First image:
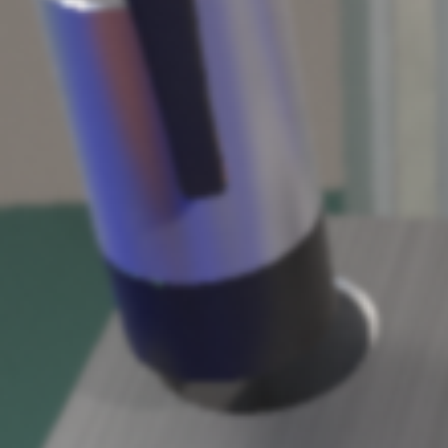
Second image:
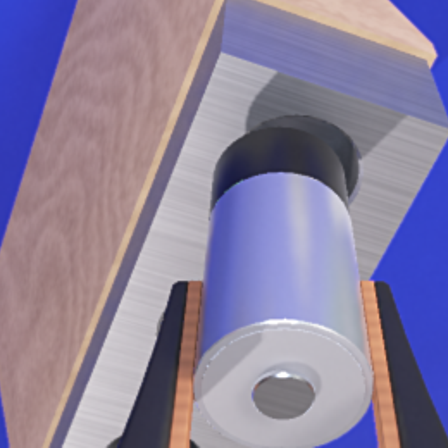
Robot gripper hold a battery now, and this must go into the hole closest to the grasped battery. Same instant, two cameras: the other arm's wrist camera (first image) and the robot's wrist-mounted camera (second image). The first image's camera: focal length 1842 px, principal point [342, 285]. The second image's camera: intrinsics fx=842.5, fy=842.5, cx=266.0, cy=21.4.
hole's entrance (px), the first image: [264, 337]
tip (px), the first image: [231, 314]
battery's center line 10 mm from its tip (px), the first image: [217, 247]
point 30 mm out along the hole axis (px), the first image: [222, 136]
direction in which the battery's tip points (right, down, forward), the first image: [0.13, 0.78, 0.61]
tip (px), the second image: [278, 182]
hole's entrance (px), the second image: [295, 173]
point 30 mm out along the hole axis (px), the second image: [300, 275]
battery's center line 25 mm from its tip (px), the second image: [280, 270]
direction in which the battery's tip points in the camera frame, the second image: [0.00, -0.42, 0.91]
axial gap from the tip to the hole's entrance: 7.3 mm
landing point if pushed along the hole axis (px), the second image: [278, 161]
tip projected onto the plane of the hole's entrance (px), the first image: [241, 359]
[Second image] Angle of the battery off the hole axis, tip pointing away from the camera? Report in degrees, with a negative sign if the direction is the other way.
0
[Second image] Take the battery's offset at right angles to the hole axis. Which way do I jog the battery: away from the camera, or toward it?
away
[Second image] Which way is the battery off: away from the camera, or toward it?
toward
